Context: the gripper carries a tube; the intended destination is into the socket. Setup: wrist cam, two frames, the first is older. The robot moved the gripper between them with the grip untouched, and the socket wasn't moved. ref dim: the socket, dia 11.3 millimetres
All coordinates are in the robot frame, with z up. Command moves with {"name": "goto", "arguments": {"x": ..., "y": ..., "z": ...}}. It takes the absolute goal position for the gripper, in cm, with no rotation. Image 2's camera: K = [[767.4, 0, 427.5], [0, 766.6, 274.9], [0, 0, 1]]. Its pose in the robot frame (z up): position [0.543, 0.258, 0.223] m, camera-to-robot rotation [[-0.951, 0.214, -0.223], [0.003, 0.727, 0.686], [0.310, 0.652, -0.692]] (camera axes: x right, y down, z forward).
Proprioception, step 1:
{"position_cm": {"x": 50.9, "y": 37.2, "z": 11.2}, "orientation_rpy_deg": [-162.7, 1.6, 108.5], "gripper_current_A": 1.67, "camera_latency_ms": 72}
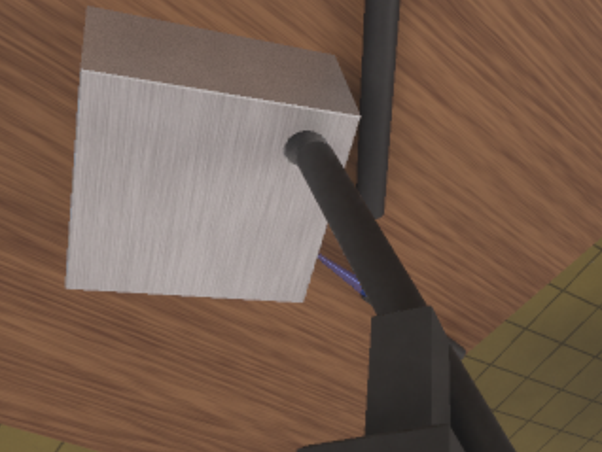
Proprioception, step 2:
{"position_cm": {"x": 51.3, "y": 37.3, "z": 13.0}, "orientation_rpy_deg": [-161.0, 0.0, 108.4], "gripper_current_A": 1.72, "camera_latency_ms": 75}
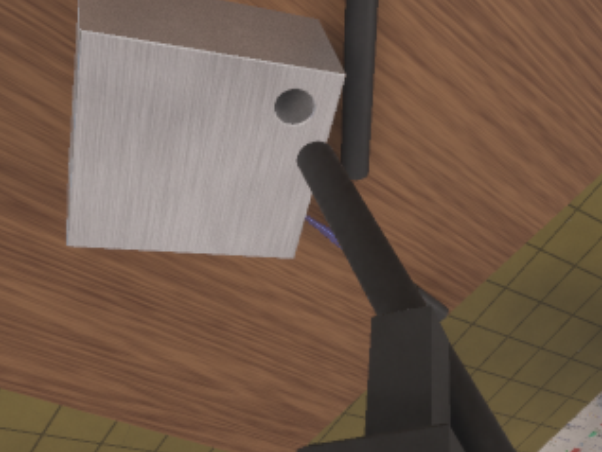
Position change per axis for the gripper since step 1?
{"x": 0.4, "y": 0.1, "z": 1.8}

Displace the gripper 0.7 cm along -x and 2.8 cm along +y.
{"name": "goto", "arguments": {"x": 50.6, "y": 40.1, "z": 13.0}}

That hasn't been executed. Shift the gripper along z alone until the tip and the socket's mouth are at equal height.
{"name": "goto", "arguments": {"x": 51.3, "y": 37.3, "z": 10.6}}
